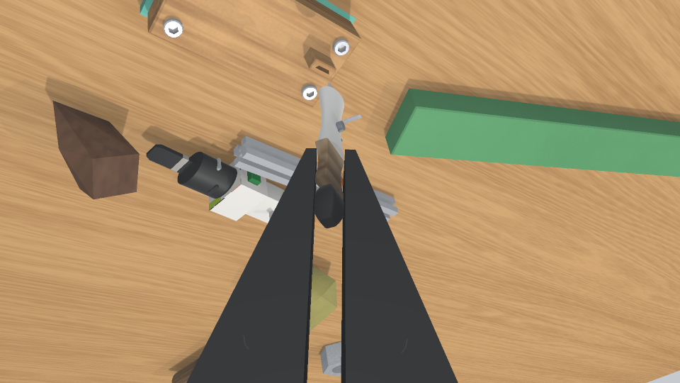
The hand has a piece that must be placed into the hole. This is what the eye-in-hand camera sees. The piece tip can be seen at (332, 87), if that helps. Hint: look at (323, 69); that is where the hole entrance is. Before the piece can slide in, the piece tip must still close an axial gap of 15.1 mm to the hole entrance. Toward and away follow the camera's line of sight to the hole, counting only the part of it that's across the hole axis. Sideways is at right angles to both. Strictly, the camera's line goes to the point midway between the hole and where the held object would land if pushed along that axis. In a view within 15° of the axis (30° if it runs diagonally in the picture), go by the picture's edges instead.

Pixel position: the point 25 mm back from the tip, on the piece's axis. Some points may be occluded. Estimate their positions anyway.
(330, 146)
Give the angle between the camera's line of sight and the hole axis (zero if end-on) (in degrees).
34
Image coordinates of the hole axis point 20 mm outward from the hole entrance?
(339, 103)
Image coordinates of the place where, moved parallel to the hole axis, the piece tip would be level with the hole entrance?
(320, 63)
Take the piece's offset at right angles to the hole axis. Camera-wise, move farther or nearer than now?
Farther
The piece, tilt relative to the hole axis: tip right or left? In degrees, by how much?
17° right
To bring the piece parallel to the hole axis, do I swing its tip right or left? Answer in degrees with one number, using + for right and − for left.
-17
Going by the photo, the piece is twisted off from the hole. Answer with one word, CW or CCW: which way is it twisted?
CW
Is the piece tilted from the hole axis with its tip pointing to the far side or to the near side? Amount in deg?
1° to the near side
